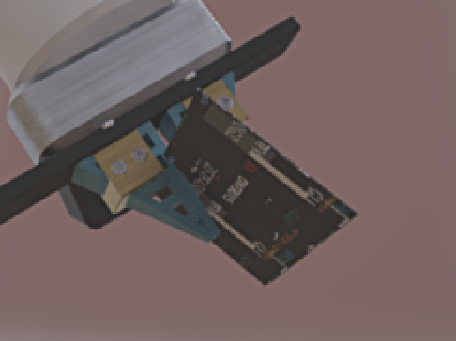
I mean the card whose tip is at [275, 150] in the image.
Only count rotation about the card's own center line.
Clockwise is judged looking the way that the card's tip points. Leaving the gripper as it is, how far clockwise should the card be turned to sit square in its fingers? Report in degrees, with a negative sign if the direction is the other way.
-17

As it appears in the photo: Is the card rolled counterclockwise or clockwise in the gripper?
counterclockwise
